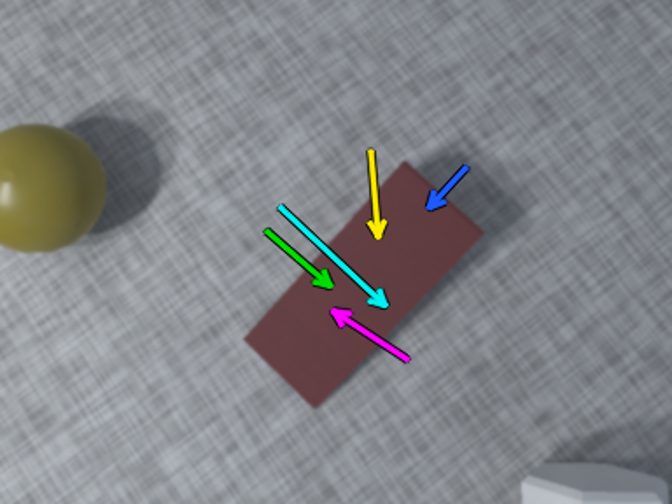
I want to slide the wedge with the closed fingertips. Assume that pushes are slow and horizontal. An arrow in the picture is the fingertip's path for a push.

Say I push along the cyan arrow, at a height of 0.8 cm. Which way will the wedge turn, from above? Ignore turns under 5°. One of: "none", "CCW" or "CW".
CCW
